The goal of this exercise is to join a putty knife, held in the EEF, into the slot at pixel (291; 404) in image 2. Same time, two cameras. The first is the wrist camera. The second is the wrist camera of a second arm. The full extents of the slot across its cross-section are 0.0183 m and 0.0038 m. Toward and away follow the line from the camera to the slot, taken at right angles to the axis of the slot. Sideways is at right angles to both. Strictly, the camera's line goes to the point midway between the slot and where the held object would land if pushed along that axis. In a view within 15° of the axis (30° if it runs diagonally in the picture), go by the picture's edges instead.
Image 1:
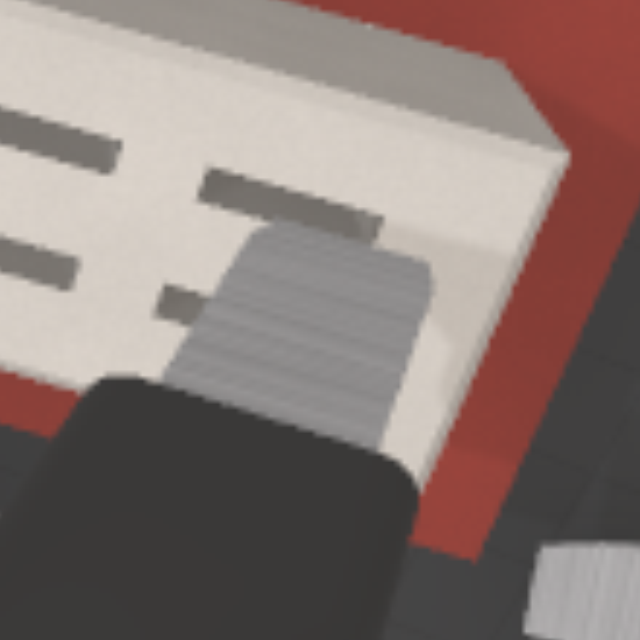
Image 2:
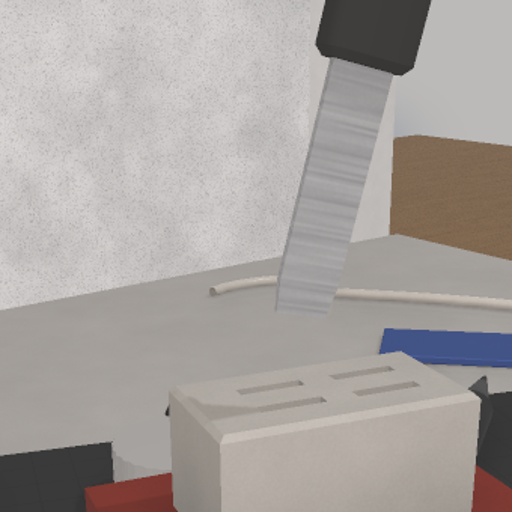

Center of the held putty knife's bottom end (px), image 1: (350, 243)
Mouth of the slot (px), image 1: (289, 208)
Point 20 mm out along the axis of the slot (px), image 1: (314, 278)
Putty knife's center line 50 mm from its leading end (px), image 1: (260, 431)
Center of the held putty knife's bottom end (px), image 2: (299, 315)
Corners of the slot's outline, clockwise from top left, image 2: (255, 407), (321, 396), (327, 401), (261, 412)
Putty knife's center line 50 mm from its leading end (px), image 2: (353, 99)
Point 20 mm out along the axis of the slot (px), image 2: (292, 328)
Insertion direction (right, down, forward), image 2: [0.03, 0.92, 0.38]
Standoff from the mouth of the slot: 24.9 mm
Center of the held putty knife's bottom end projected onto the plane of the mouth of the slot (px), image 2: (298, 412)
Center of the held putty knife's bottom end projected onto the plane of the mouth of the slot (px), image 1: (315, 159)
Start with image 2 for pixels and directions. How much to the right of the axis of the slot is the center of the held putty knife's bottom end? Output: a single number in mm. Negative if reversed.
1.8
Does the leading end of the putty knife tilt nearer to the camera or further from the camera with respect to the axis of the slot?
Nearer
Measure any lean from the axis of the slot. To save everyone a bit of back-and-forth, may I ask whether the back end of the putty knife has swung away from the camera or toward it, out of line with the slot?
Away
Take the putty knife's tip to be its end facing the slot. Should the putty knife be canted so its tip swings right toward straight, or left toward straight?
Right
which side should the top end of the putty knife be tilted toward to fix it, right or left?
left
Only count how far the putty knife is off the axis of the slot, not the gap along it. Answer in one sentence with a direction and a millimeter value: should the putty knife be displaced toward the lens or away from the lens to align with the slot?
It should be displaced 5.3 mm away from the lens.
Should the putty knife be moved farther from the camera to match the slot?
Yes
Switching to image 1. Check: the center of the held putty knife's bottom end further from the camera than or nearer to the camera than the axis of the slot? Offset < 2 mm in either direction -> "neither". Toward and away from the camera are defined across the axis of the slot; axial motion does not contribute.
Nearer
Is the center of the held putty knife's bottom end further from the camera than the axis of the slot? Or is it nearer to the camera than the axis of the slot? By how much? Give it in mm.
Nearer, 3.9 mm
